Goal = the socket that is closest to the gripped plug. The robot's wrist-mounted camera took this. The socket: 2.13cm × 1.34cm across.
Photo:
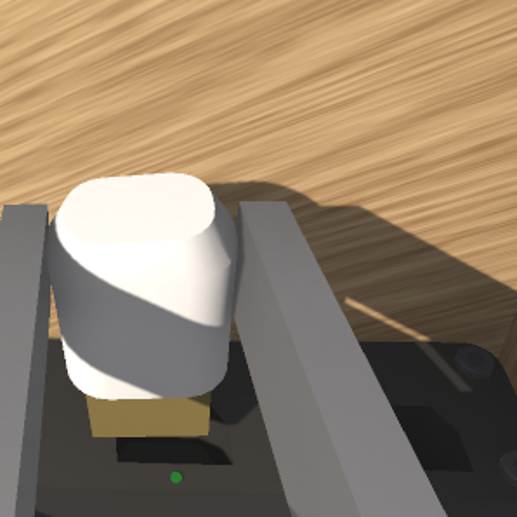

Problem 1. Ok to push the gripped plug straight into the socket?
No. Swing the gripped plug's tail end 4° to the right, pivoting on its tip. Shift the gripped plug 5 mm to the right and 1 mm toward the viewer. Then push it straight in.
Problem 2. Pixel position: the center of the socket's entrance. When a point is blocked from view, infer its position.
(172, 431)
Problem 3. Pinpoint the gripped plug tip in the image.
(147, 406)
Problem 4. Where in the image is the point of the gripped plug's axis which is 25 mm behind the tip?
(143, 326)
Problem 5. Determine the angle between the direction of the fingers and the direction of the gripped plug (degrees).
74
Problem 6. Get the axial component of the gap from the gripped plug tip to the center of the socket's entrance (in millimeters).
6
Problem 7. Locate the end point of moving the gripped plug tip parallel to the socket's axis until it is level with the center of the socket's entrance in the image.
(146, 422)
